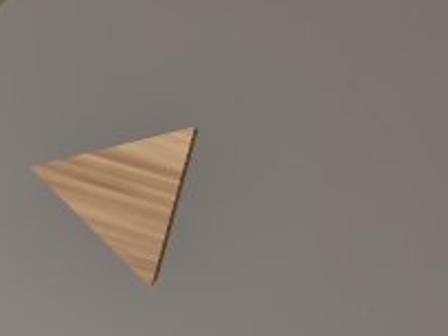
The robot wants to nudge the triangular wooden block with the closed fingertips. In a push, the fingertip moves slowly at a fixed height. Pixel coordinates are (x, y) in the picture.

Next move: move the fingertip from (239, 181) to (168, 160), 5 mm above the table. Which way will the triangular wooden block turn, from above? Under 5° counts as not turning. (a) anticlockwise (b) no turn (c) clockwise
a

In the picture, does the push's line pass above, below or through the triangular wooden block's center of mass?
Above it

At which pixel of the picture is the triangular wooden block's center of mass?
(129, 193)
